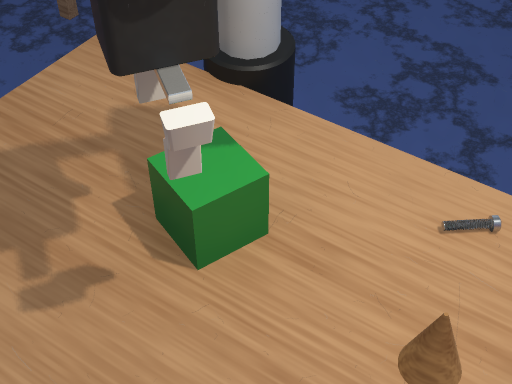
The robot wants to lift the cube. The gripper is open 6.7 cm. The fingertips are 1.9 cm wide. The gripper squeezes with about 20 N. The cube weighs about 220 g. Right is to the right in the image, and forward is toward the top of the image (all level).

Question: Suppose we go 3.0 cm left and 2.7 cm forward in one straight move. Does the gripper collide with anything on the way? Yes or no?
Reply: No
